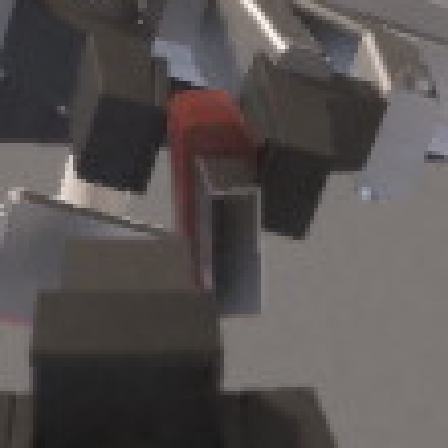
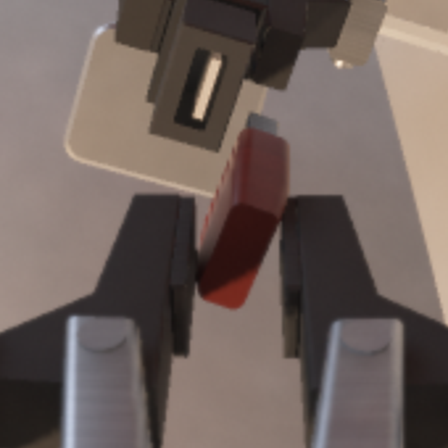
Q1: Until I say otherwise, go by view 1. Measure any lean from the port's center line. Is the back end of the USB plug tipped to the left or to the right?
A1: left
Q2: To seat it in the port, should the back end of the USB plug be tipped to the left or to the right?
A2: right
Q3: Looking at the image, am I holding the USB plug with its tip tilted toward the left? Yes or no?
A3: No
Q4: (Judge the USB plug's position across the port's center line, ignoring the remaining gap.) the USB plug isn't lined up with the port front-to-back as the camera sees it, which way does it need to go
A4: back, away from the camera
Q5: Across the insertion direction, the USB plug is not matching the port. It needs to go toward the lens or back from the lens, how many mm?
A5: Back from the lens, 6.1 mm.
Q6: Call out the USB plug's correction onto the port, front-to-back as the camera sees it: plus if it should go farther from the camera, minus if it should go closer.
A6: +6.1 mm
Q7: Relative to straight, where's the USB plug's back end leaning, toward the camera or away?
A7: It's leaning away from the camera.
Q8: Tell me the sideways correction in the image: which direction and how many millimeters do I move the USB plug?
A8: Left, 10.0 mm
